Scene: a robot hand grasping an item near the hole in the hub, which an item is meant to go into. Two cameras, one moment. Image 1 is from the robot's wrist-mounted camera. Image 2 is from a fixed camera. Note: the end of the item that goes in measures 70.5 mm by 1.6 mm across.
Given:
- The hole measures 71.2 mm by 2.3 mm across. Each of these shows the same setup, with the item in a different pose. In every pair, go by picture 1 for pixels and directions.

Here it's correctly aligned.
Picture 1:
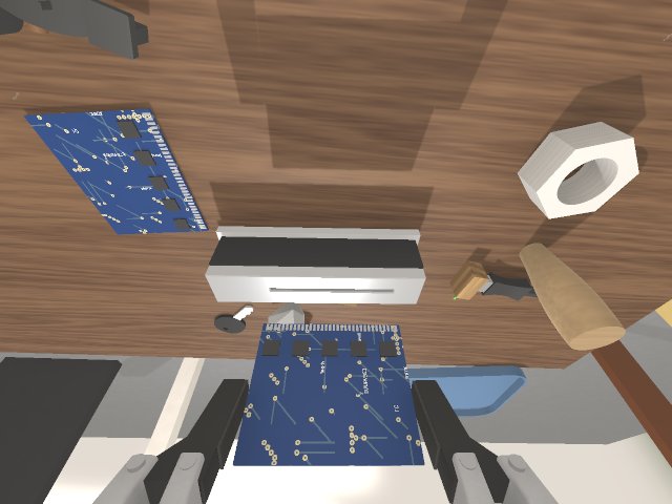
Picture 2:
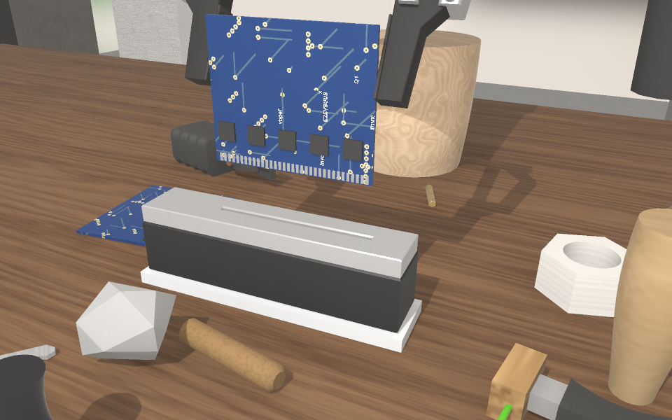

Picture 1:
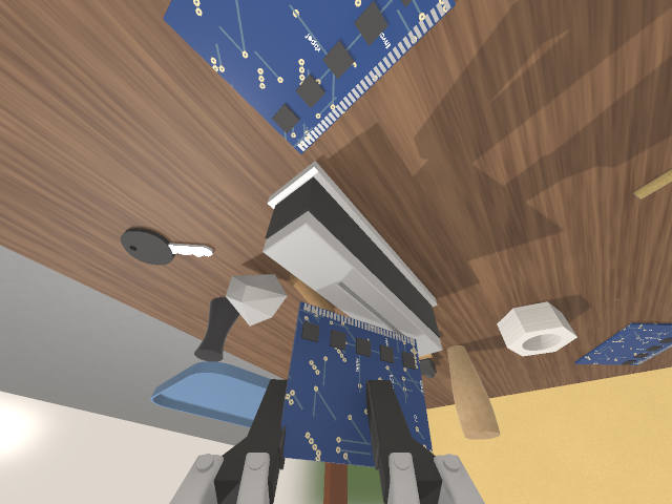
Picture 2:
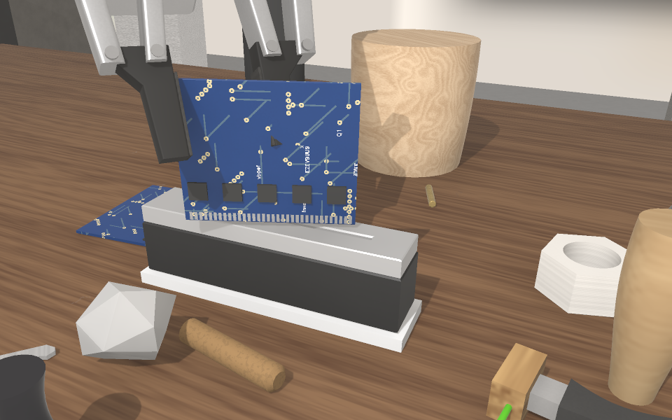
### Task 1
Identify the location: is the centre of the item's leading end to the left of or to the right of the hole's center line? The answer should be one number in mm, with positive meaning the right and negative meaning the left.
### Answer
-10
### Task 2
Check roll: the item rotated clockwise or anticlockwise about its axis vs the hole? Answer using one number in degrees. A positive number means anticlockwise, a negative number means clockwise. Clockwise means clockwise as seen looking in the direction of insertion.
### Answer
22
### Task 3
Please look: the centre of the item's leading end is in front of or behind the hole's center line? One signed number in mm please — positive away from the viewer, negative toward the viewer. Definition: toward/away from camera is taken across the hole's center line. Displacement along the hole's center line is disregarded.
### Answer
-1
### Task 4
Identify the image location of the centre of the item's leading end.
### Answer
(362, 322)
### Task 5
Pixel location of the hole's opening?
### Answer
(381, 318)
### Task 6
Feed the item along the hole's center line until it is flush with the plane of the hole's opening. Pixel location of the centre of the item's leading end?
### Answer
(362, 318)

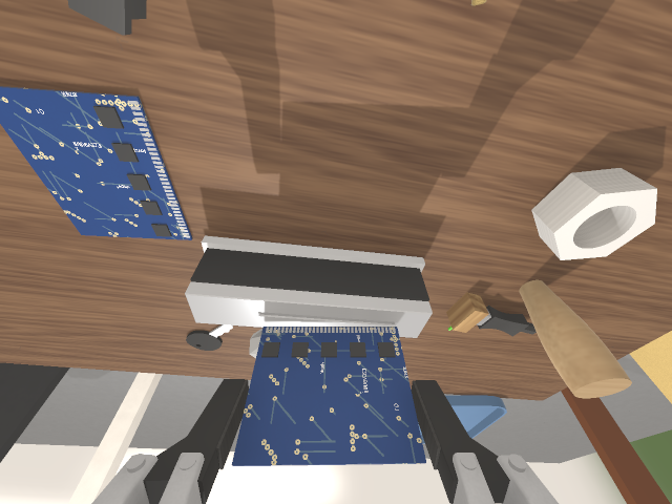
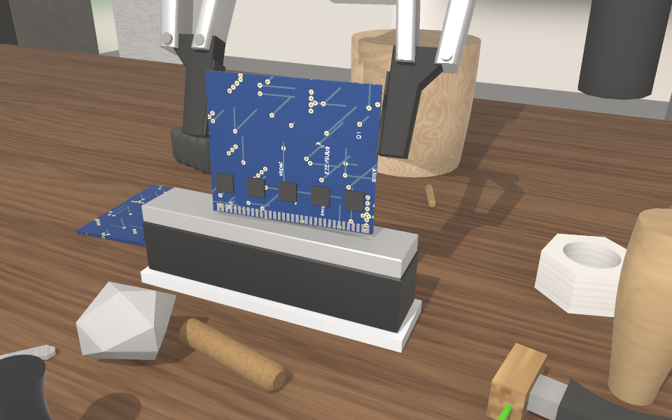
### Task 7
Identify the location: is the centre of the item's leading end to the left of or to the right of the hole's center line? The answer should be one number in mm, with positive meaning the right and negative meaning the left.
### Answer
1
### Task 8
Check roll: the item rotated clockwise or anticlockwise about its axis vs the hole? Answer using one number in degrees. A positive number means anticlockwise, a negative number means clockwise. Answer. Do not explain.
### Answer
6
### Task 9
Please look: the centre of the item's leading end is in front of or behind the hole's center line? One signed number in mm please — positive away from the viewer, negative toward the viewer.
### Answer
4
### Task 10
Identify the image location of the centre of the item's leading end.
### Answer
(330, 327)
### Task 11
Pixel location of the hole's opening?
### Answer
(329, 319)
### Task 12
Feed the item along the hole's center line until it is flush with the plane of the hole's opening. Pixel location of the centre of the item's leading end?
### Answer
(330, 323)

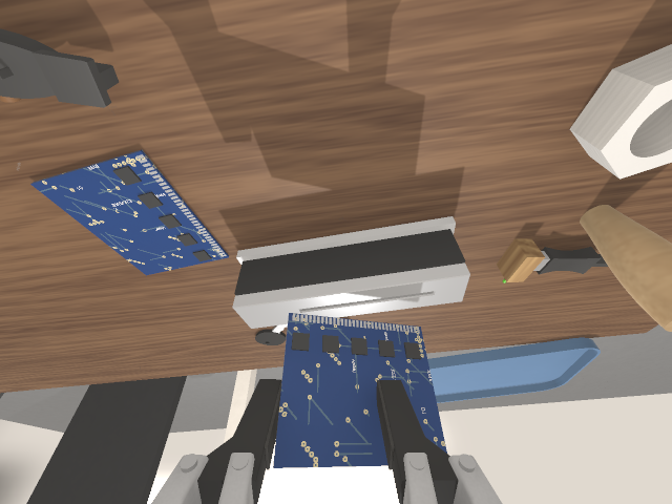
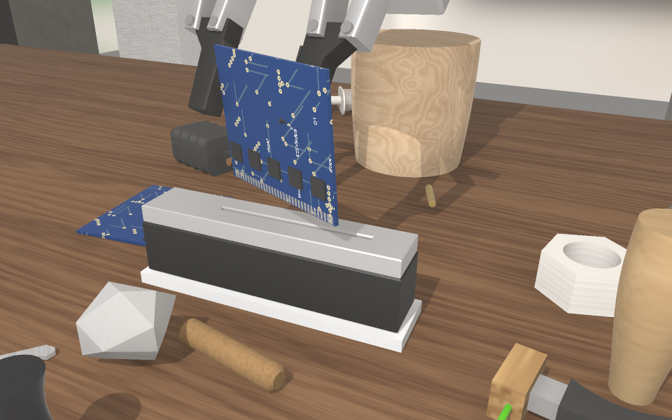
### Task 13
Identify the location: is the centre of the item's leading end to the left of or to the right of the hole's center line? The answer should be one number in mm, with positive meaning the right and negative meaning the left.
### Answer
-5
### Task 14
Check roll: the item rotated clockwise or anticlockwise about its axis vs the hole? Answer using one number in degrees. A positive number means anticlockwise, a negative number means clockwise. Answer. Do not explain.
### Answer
-25
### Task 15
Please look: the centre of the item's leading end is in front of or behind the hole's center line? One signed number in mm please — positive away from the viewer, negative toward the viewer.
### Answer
0
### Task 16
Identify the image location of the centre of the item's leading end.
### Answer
(358, 320)
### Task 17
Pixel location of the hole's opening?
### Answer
(365, 302)
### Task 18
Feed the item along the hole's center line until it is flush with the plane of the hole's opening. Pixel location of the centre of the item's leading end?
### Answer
(356, 303)
